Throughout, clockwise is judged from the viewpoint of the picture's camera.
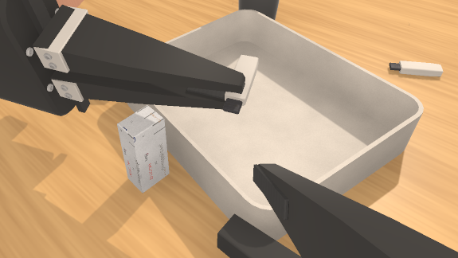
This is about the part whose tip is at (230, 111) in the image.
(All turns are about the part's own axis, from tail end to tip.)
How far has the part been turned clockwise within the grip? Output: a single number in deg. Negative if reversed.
-2
